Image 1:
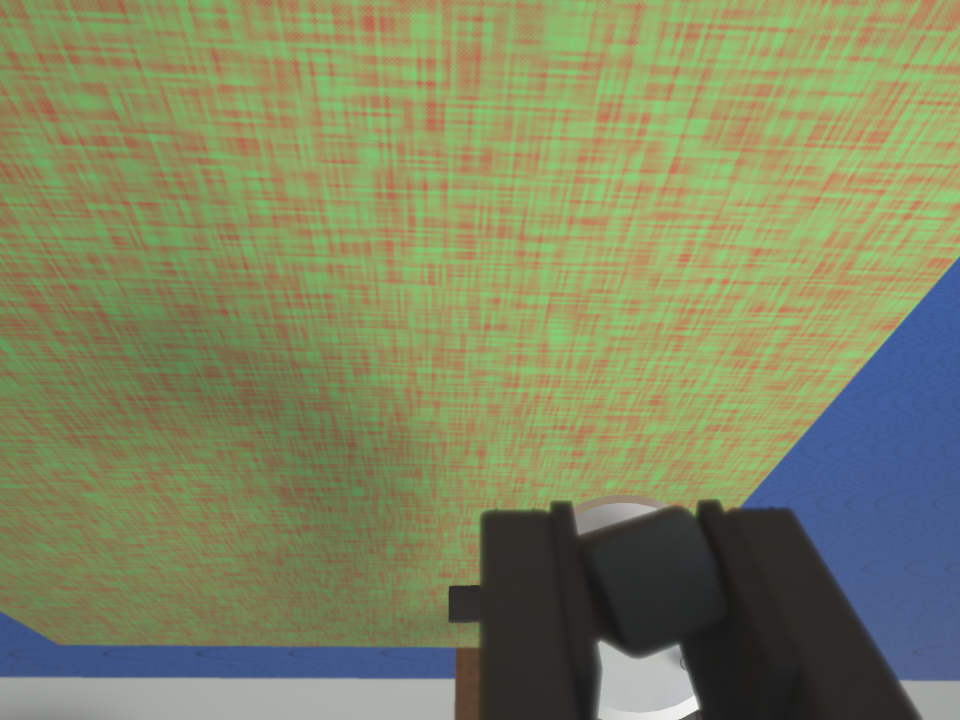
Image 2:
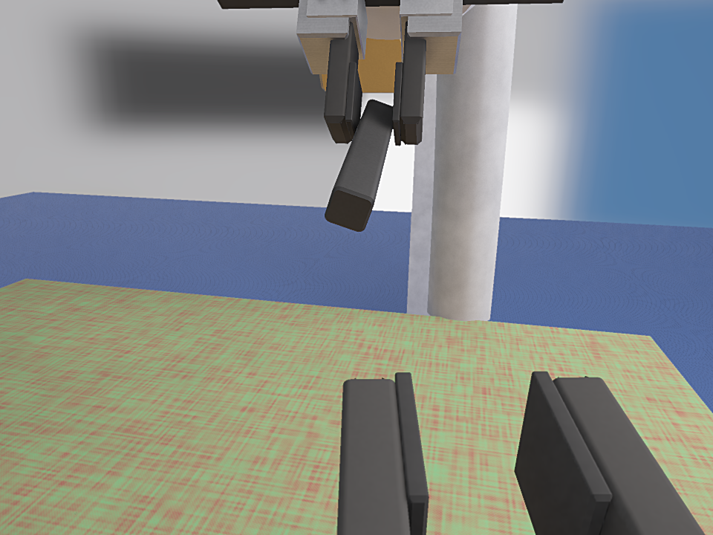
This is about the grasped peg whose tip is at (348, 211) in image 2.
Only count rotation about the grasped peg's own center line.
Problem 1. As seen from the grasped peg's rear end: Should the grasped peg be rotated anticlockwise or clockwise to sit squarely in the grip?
clockwise
